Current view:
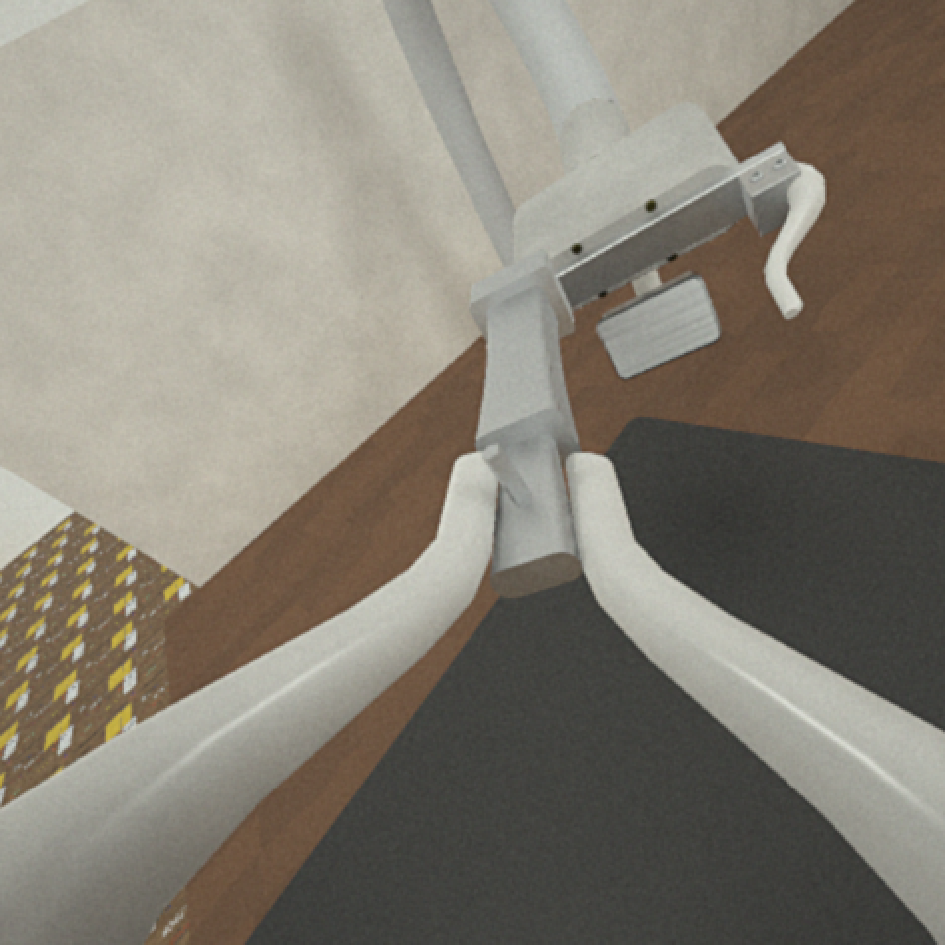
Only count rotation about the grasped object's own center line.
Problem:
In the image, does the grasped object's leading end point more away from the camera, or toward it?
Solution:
Away
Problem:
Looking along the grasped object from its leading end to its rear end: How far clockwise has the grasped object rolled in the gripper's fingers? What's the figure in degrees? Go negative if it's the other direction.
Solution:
+26
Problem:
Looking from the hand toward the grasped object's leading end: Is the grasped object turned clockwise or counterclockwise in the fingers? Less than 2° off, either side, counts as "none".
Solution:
Counterclockwise
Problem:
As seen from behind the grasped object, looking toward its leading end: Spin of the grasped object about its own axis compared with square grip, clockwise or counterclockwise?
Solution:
Counterclockwise
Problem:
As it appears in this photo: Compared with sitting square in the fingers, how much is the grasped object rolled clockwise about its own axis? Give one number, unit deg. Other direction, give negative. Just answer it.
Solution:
-26
